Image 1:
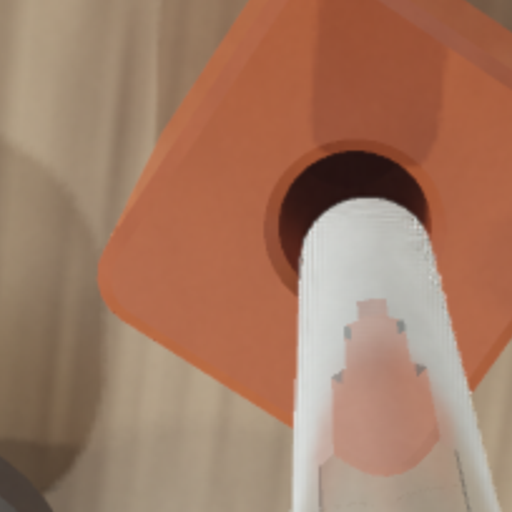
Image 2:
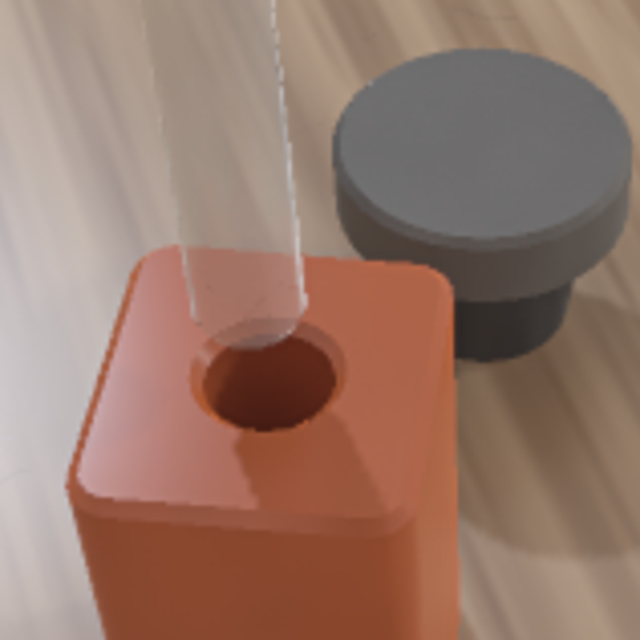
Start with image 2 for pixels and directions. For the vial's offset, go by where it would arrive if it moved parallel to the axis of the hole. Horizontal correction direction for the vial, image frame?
right
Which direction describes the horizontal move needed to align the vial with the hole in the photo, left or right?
Right
